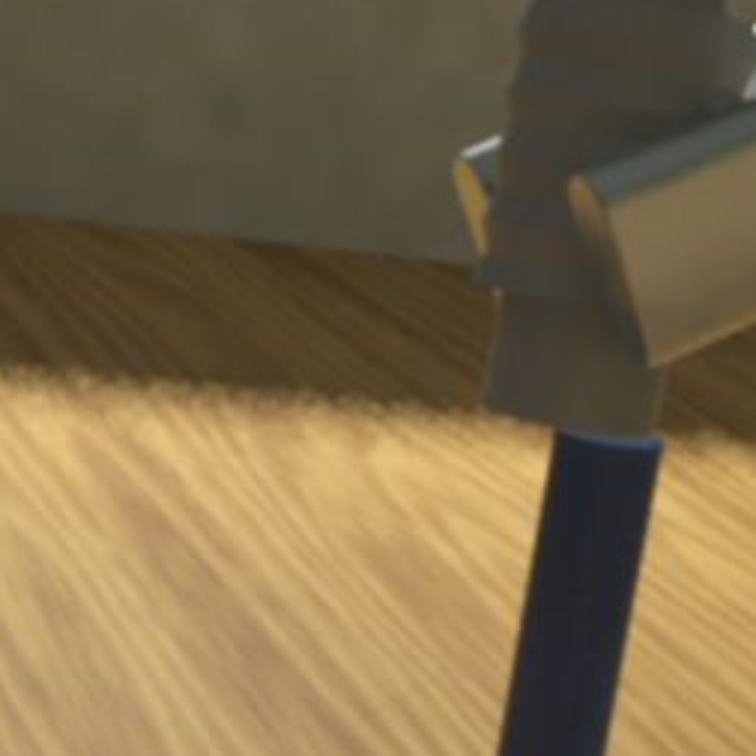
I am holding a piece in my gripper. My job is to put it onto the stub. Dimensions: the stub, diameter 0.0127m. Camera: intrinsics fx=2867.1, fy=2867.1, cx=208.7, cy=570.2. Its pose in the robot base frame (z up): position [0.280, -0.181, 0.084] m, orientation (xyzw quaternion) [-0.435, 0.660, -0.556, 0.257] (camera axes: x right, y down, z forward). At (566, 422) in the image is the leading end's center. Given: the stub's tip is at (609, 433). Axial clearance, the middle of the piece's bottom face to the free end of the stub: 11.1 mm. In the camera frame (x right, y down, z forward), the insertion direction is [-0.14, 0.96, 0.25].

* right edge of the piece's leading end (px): (654, 438)
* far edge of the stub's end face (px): (610, 424)
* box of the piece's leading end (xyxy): [479, 405, 654, 440]
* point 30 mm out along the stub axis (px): (657, 175)
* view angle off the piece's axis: 85°
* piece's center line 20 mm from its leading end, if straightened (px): (603, 214)
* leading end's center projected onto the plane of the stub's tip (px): (546, 535)

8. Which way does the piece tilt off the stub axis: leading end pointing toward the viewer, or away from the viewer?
toward

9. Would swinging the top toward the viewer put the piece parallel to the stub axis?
yes

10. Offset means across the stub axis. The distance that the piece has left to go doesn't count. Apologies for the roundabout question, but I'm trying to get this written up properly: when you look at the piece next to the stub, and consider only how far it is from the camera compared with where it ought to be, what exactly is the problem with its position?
It's too close to the camera

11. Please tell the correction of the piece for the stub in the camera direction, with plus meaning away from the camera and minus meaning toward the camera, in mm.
+58 mm

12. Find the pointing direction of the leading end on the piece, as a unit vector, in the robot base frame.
[-0.07, 0.06, -1.00]

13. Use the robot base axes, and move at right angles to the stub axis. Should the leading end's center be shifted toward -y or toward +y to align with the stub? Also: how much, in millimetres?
-y, 40 mm

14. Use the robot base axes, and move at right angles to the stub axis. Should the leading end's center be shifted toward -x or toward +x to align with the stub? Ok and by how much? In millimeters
+x, 42 mm
